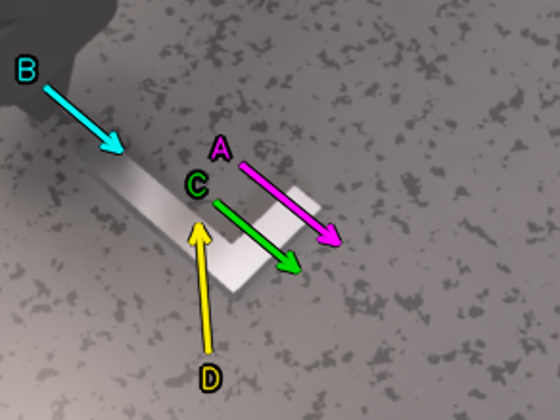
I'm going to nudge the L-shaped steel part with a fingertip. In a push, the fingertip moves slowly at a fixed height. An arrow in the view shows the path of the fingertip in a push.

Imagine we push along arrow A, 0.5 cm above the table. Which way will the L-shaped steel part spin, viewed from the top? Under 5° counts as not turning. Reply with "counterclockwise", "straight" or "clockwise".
clockwise
